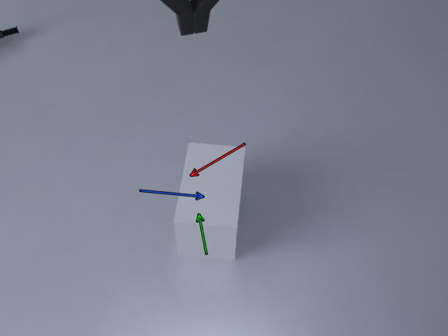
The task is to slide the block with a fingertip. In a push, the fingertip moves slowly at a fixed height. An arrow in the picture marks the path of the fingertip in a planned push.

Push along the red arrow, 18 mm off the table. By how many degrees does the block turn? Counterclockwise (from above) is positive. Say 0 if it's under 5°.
37
